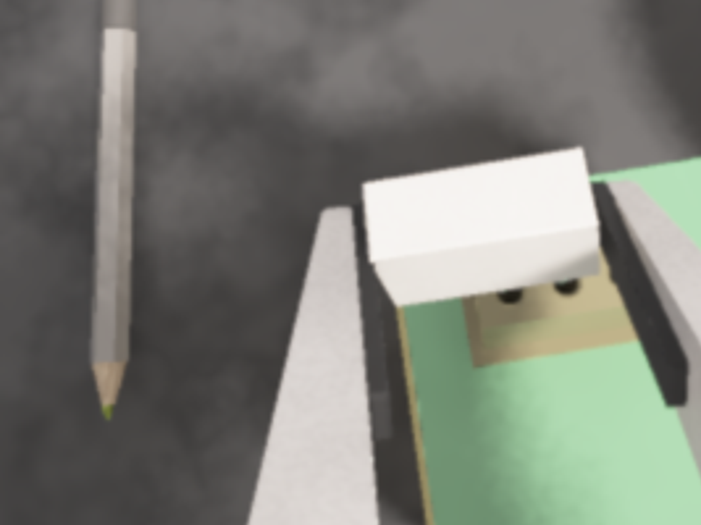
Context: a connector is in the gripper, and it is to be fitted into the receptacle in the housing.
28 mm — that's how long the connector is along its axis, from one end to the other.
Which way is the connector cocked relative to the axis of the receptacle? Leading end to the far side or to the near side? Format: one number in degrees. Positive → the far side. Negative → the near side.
1
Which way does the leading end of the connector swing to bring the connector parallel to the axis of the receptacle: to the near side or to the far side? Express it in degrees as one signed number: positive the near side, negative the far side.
1
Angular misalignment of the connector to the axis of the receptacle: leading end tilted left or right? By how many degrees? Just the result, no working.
5° right
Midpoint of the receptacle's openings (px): [565, 281]
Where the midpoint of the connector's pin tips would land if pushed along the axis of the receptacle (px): [500, 303]
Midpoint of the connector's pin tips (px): [499, 279]
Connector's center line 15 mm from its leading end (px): [488, 242]
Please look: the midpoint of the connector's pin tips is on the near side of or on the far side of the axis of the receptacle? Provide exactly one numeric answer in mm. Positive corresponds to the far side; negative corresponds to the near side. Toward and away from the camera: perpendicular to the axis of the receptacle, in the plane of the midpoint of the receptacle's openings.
-4
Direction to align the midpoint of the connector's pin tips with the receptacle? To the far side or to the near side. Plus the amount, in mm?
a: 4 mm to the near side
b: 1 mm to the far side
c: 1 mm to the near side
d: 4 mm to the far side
d
